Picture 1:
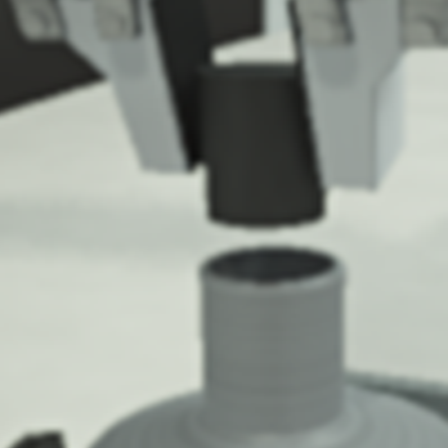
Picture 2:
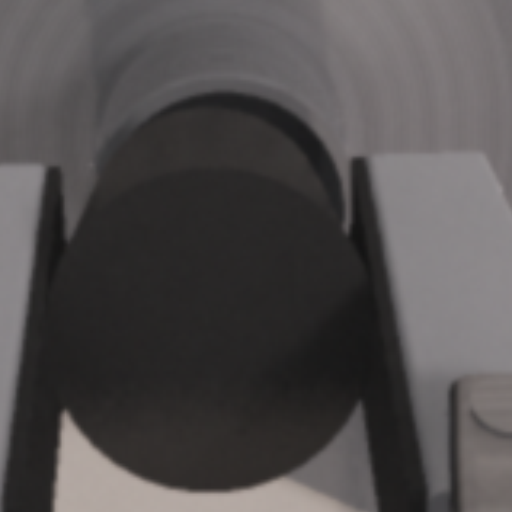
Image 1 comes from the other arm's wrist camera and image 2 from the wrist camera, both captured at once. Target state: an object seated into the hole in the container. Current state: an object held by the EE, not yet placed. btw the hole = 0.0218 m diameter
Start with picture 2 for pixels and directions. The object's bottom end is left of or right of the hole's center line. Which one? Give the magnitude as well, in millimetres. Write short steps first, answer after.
Leading end at [208, 226], hole at [223, 211]
Gap along the axis ≈ 8.1 mm
Pushed straight in, it lands at [207, 198]
Its miss has a component of 15.9 px left
Scale that way ≈ 11.17 px/mm
Offset = 15.9 / 11.17 = 1.4 mm
Final answer: Left, 1.4 mm
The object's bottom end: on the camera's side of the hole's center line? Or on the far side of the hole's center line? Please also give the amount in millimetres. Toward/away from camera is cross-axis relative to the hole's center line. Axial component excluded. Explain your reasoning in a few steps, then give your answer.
Picture 2: leading end at [208, 226], hole at [223, 211]
Picture 1: leading end at [266, 215], hole at [271, 264]
Let g be the gap along the axis, d the offset away from picture 2's camera, and s the offset to the right in picture 2
s ≈ -1.4 mm
In picture 2 it looks 1.1 mm out along the axis: 0.29 g + 0.96 d + 0.02 s = 1.1
In picture 1 it looks 8.2 mm out along the axis: 0.96 g - 0.26 d - 0.12 s = 8.2
Solving: g = 8.0 mm, d = -1.3 mm
Final answer: Camera's side, 1.3 mm
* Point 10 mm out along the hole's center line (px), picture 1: [271, 206]
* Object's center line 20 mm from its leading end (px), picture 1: [266, 97]
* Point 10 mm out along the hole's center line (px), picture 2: [226, 246]
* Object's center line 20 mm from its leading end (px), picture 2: [210, 306]
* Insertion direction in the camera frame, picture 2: [-0.02, -0.07, 1.00]
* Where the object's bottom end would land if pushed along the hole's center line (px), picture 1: [267, 261]
